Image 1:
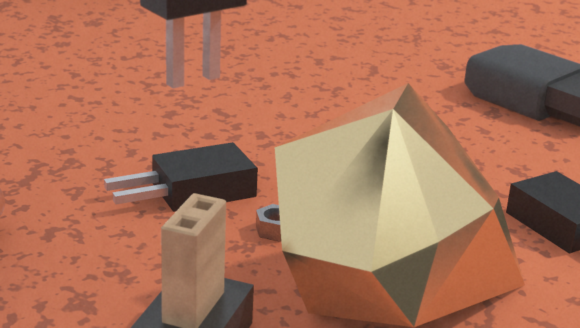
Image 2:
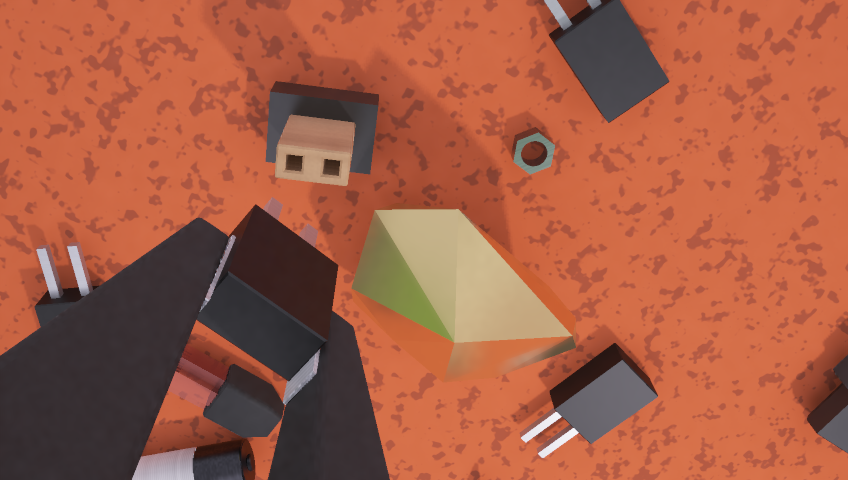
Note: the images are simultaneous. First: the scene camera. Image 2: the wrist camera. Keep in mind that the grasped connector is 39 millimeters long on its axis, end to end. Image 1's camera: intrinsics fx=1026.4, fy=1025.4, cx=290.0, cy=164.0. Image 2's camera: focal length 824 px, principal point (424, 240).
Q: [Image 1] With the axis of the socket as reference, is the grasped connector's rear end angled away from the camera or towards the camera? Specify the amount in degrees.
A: 0°
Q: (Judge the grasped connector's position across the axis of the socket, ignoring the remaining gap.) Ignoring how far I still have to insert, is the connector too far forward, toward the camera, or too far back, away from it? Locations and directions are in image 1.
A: It's too far forward.
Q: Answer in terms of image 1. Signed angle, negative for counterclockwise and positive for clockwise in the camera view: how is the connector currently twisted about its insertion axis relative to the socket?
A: 33°
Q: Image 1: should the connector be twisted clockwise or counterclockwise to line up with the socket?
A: counterclockwise
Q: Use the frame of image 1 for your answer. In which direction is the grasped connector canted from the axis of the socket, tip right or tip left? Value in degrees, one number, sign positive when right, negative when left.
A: 0
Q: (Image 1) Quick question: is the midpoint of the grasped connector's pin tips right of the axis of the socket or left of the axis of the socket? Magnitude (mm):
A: left, 0.4 mm
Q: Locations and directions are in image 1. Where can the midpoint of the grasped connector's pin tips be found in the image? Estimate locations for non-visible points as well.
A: (193, 80)
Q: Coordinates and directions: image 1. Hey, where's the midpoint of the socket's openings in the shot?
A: (194, 212)
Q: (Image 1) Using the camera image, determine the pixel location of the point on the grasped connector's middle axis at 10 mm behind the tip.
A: (193, 30)
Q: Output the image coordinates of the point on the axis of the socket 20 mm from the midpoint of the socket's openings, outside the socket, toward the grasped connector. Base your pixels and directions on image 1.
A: (195, 121)
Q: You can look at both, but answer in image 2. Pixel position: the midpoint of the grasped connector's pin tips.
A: (291, 218)
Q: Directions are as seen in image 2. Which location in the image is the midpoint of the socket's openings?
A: (312, 165)
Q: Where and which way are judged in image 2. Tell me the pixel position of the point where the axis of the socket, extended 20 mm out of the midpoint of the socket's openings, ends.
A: (302, 200)
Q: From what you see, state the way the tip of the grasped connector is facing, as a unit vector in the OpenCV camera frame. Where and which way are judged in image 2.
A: [-0.03, -0.42, 0.91]
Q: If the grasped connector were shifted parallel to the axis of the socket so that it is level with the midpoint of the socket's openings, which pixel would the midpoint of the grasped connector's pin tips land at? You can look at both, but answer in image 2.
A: (307, 165)
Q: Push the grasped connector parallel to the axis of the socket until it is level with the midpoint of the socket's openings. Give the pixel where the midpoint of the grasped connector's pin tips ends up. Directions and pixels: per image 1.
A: (192, 215)
